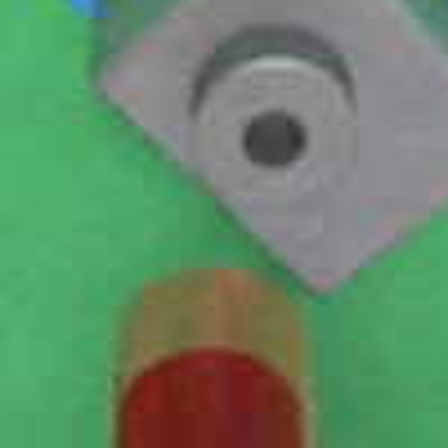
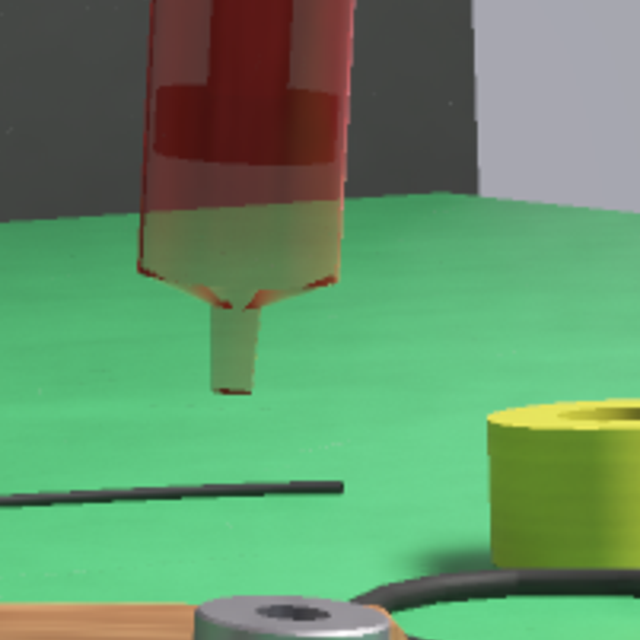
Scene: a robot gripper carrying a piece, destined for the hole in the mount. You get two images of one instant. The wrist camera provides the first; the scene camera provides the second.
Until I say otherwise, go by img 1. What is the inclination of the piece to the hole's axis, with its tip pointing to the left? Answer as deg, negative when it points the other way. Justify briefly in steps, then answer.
Tip at (207, 280)
20 mm back along its center line: (209, 401)
If it were straight, that would be at (209, 401)
The difference has a component of 0.0 px to the right
At about 10.35 px/mm, that's 0.0 / 10.35 = 0.0 mm
Its back end leans asin(0.0 / 20) = 0° that way
Answer: 0
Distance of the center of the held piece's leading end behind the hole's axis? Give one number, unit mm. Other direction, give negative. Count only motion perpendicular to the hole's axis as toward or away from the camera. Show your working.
Img 1: tip at (207, 280), hole at (274, 140)
Img 2: tip at (231, 392), hole at (292, 612)
Let g be the gap along the axis, d the offset away from img 1's camera, and s the offset to the right in img 1
s ≈ -7.8 mm
In img 1 it looks 13.5 mm out along the axis: 0.51 g + 0.86 d + 0.03 s = 13.5
In img 2 it looks 20.9 mm out along the axis: 0.98 g - 0.08 d - 0.17 s = 20.9
Solving: g = 20.3 mm, d = 3.9 mm
Answer: +3.9
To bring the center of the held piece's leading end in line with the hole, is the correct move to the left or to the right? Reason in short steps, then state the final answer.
Tip at (207, 280), hole at (274, 140)
Gap along the axis ≈ 20.3 mm
Pushed straight in, it lands at (206, 176)
Its miss has a component of 69.9 px to the left
Scale that way ≈ 8.93 px/mm
Offset = 69.9 / 8.93 = 7.8 mm
Answer: Right
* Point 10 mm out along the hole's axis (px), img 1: (277, 188)
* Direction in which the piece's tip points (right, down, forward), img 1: [0.02, -0.72, 0.69]
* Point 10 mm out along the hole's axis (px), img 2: (298, 510)
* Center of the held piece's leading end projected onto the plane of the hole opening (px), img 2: (221, 598)
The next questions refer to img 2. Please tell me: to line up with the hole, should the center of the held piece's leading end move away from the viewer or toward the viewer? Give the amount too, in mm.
Toward, 5.5 mm
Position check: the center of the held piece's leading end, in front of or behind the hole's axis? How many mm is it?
Behind, 5.5 mm
